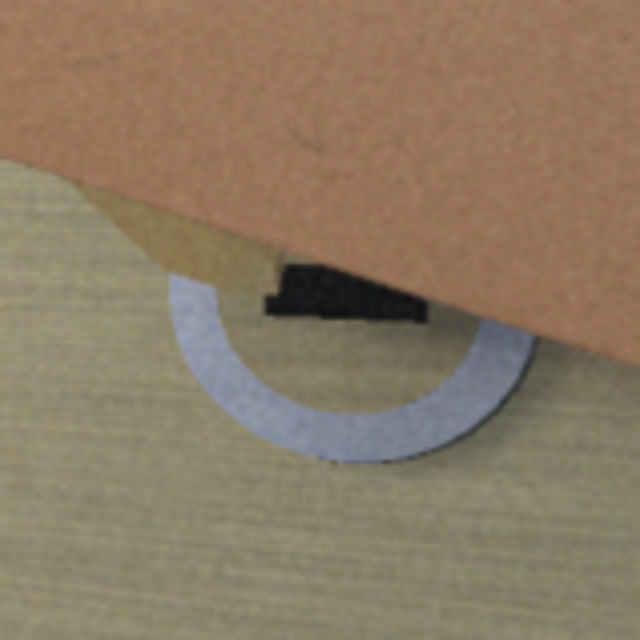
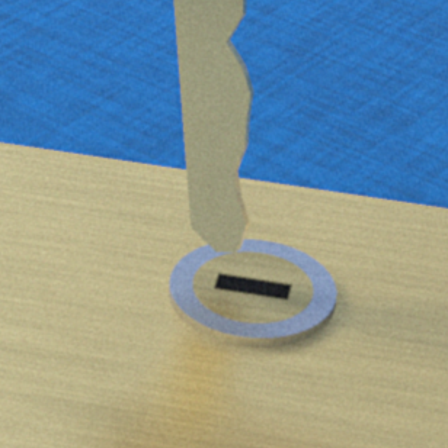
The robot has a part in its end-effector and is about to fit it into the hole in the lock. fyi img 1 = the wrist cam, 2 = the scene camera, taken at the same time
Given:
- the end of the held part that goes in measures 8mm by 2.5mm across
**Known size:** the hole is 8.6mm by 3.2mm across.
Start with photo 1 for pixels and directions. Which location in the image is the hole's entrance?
[345, 292]
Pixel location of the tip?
[261, 275]
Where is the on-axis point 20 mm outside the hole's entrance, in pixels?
[229, 247]
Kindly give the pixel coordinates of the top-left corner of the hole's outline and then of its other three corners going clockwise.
[264, 262], [429, 267], [429, 323], [263, 316]
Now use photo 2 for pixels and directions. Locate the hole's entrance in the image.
[252, 286]
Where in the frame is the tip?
[228, 249]
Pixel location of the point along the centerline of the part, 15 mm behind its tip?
[219, 121]
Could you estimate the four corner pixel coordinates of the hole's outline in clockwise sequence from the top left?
[218, 273], [292, 284], [287, 300], [213, 289]
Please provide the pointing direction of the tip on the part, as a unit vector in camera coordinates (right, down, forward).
[0.08, 0.99, 0.15]
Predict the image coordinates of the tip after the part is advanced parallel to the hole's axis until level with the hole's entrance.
[226, 280]
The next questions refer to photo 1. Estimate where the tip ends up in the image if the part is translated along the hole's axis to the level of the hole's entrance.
[285, 284]
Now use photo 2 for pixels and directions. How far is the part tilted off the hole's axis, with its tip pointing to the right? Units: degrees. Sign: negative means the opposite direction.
+9
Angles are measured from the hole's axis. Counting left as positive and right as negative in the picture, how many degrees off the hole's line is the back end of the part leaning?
9°
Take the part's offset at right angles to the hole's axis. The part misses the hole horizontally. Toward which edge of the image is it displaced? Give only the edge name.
left
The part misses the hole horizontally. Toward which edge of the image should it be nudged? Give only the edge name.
right
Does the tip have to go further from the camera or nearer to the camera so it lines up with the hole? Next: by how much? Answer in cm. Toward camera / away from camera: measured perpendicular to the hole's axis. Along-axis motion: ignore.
Nearer, 0.07 cm
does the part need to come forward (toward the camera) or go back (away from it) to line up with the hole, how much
forward, 0.7 mm
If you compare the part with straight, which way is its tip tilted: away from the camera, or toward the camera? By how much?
Toward the camera, 23 degrees
